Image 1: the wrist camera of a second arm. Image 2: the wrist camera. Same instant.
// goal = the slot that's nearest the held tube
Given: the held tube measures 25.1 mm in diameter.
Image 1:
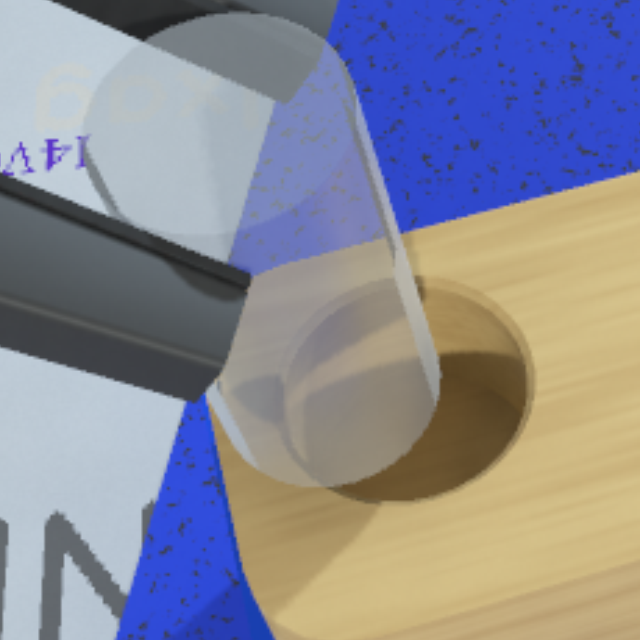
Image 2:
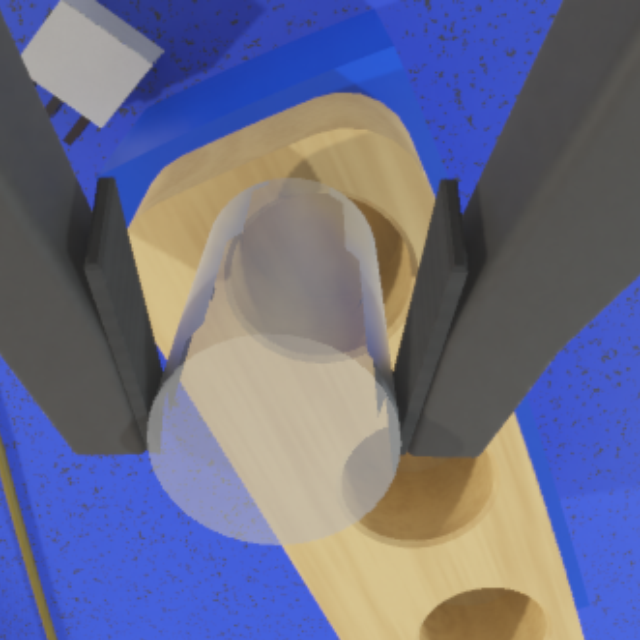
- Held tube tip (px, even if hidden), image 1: [332, 391]
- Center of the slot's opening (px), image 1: [404, 386]
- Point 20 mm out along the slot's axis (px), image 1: [380, 298]
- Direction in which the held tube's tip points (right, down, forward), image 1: [0.04, 0.51, 0.86]
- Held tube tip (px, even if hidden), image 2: [291, 255]
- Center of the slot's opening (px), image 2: [321, 280]
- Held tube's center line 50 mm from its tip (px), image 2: [274, 436]
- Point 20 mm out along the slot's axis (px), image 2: [321, 339]
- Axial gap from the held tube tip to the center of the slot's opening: 5.6 mm
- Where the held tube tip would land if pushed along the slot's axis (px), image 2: [292, 241]
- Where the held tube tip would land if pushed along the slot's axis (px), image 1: [340, 414]

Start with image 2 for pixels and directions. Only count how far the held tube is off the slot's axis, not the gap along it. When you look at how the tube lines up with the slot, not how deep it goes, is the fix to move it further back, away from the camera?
Yes

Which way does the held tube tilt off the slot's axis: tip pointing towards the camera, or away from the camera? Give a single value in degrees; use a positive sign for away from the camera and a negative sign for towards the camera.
+2

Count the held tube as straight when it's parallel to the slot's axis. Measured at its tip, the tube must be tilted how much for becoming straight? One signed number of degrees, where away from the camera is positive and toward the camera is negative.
-2°

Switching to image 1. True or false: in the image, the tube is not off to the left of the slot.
False

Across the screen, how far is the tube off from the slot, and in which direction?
8.1 mm to the left
